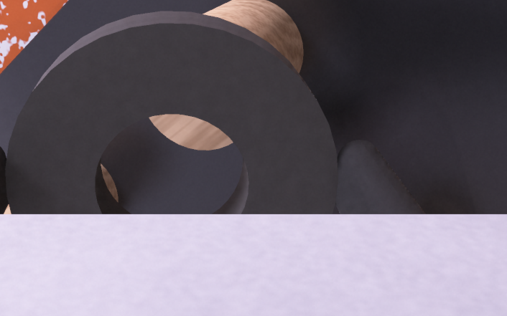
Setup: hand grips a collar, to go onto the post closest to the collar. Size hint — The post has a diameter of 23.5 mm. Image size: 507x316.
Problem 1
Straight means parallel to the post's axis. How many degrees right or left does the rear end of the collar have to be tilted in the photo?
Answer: 24° left.

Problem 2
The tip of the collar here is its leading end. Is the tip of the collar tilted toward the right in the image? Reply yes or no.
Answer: no

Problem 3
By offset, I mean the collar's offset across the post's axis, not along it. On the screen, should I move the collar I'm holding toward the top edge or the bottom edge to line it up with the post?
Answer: top
